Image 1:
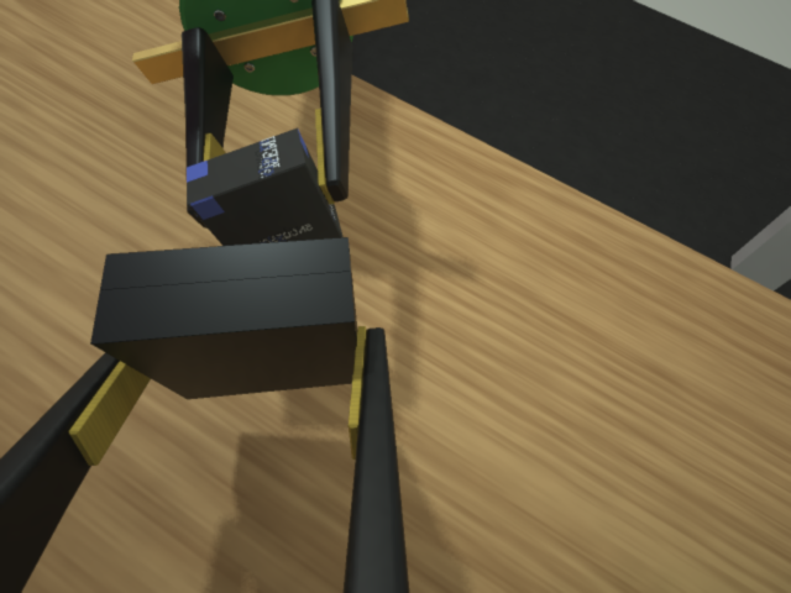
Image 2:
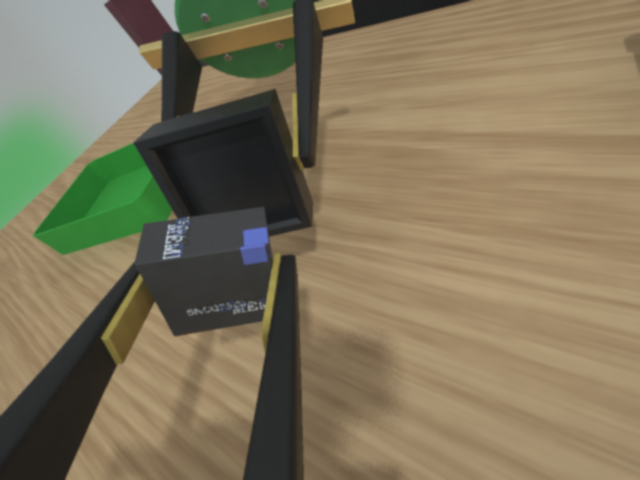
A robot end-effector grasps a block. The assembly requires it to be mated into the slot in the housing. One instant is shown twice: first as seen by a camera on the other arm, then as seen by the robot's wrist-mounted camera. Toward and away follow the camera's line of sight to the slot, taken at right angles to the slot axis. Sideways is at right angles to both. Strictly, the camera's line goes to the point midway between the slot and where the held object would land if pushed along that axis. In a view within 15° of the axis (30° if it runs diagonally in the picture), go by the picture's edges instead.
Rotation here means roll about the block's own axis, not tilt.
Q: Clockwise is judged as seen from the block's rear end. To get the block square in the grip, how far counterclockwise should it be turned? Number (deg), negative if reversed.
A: 1
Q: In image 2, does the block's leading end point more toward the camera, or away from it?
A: away
